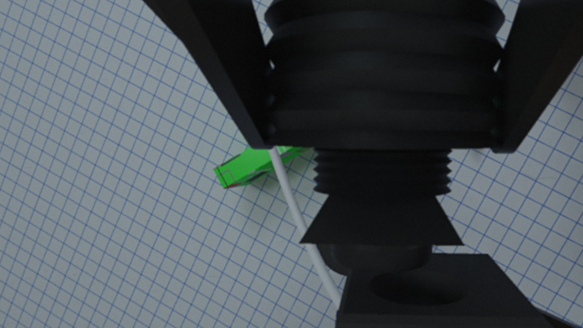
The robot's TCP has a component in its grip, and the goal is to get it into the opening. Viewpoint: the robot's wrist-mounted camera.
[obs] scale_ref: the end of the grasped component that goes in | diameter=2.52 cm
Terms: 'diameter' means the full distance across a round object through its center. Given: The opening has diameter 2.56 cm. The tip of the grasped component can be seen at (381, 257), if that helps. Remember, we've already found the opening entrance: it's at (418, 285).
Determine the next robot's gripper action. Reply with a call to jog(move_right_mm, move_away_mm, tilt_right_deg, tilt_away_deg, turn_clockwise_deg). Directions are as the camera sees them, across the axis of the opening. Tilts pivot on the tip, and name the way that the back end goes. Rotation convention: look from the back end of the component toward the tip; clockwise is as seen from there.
jog(9.5, 2.7, 0, 0, 0)
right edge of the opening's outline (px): (468, 287)
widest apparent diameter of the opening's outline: 100 px
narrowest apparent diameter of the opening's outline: 36 px
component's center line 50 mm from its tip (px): (383, 51)
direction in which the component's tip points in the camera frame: [-0.01, 0.99, 0.11]
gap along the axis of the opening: 8.0 mm
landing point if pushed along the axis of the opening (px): (380, 288)
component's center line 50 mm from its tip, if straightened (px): (385, 51)
